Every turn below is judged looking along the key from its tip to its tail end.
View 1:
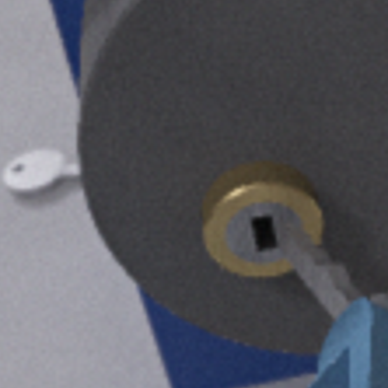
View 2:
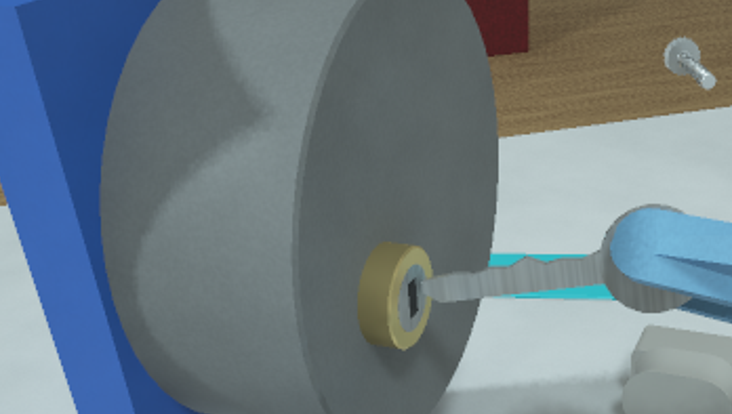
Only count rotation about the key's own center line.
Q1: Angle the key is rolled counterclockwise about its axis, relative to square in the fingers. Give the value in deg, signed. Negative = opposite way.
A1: -30
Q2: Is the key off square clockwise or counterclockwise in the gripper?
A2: Clockwise
